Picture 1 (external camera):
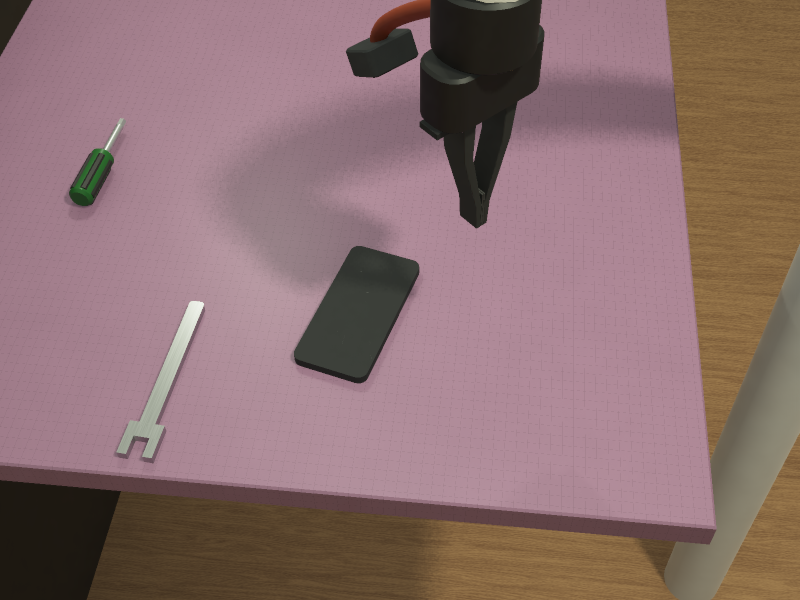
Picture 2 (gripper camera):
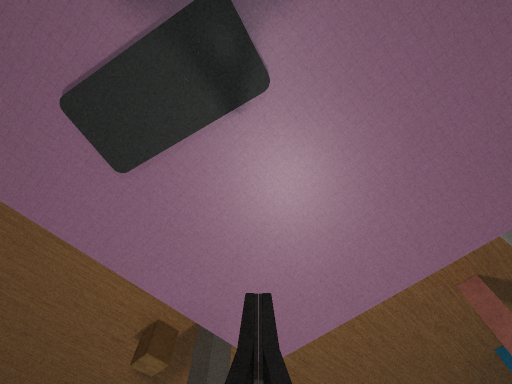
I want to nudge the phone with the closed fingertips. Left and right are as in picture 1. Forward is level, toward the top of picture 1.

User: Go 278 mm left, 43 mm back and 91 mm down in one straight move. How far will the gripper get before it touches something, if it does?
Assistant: All the way
